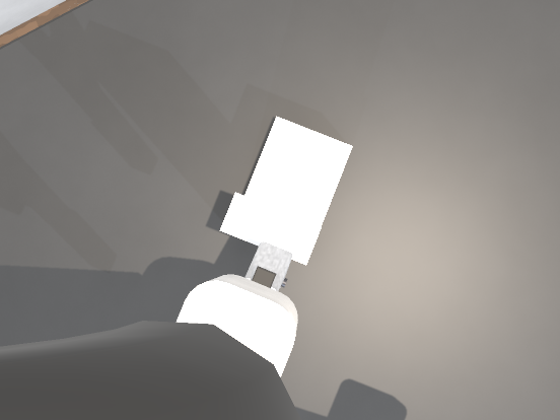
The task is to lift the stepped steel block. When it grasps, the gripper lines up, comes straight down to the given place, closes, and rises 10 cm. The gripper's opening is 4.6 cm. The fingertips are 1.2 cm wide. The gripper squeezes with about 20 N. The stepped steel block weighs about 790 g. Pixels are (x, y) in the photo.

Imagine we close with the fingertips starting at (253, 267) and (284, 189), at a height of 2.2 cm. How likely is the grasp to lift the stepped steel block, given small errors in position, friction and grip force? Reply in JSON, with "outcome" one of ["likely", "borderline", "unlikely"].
{"outcome": "likely"}
